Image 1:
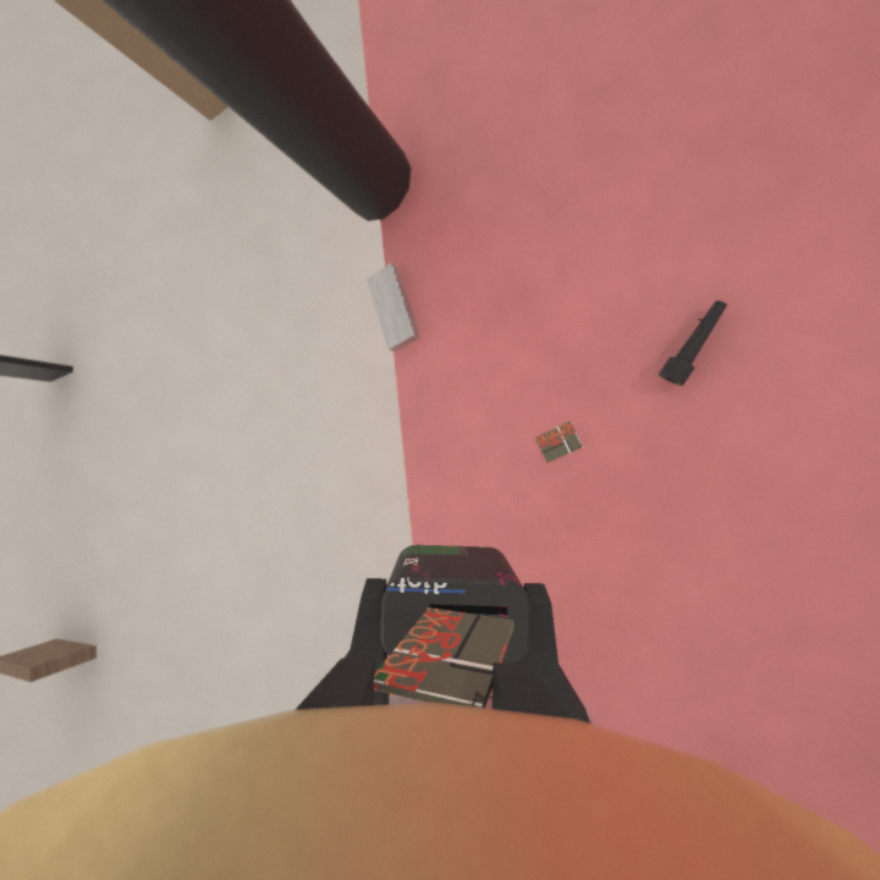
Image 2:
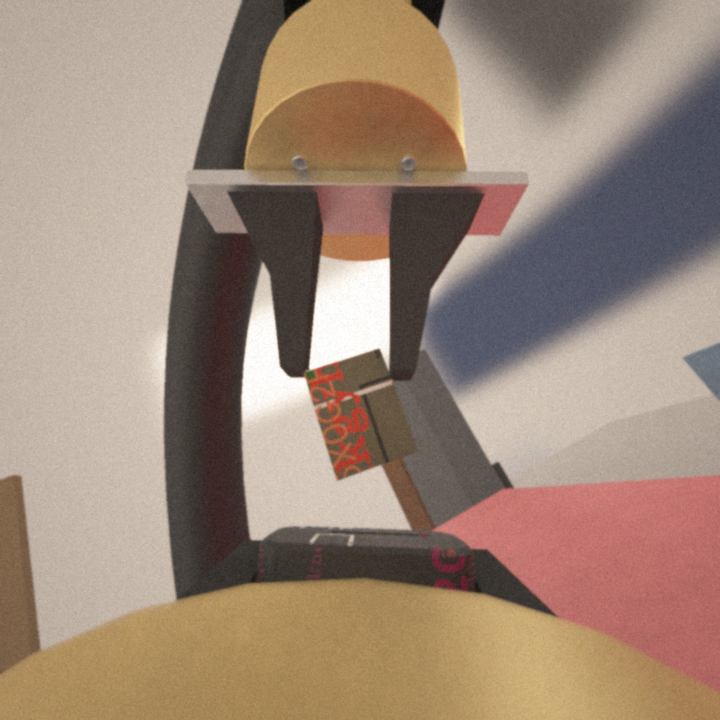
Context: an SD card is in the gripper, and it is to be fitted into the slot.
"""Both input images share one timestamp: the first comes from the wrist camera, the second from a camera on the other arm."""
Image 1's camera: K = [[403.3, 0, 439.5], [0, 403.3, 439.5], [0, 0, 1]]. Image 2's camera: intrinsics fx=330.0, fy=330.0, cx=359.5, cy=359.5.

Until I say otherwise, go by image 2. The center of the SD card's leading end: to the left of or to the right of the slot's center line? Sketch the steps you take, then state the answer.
Leading end at [377, 465], slot at [381, 533]
Gap along the axis ≈ 16.2 mm
Pushed straight in, it lands at [377, 530]
Its miss has a component of 4.3 px to the left
Scale that way ≈ 3.92 px/mm
Offset = 4.3 / 3.92 = 1.1 mm
Answer: left

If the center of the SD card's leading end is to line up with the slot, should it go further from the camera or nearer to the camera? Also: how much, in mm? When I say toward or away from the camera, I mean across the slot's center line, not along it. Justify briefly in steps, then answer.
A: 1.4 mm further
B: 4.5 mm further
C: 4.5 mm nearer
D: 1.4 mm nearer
Image 2: leading end at [377, 465], slot at [381, 533]
Image 1: leading end at [469, 616], slot at [468, 610]
Let g be the gap along the axis, d the offset away from image 2's camera, and s the offset to the right in image 2
s ≈ -1.1 mm
In image 2 it looks 16.7 mm out along the axis: 0.99 g + 0.14 d = 16.7
In image 1 it looks 1.7 mm out along the axis: 0.37 g - 0.9 d + 0.22 s = 1.7
Solving: g = 16.2 mm, d = 4.5 mm
Answer: C

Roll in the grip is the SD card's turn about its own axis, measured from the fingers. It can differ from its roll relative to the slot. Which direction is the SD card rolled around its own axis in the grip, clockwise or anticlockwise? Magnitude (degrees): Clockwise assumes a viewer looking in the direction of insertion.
anticlockwise, 5°

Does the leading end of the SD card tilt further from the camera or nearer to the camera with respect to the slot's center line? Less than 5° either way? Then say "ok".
further

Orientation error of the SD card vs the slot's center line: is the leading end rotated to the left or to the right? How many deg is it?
right, 20°

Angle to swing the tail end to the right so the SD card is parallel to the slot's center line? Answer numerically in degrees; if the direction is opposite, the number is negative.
20
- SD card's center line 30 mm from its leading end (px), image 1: [426, 690]
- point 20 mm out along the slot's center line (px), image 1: [474, 640]
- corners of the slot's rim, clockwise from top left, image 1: [429, 605], [508, 607], [507, 615], [429, 613]
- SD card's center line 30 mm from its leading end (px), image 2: [343, 366]
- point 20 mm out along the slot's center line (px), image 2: [382, 450]
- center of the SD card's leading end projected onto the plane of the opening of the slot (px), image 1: [466, 595]

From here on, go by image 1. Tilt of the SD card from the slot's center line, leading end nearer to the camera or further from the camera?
nearer
